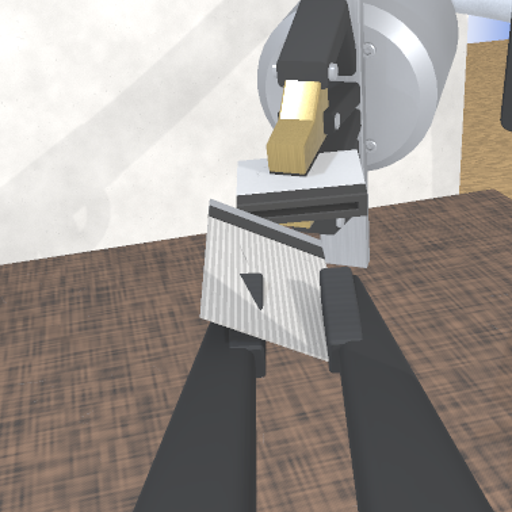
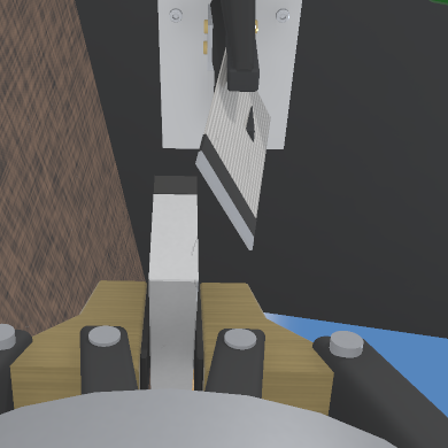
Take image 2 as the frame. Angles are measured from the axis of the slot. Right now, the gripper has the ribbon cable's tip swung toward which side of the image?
Left
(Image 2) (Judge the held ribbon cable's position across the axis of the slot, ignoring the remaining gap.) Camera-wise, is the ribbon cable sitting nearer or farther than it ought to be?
farther
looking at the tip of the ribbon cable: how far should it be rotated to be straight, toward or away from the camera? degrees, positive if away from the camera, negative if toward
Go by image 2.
-2°
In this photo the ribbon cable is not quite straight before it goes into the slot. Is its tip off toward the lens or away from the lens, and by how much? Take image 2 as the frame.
Away from the lens, 2°
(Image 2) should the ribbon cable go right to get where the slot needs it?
no
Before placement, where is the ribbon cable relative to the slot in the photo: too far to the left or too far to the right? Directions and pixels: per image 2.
It's too far to the right.
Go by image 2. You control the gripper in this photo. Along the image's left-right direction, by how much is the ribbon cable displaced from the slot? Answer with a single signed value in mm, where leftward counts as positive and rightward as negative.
-11 mm
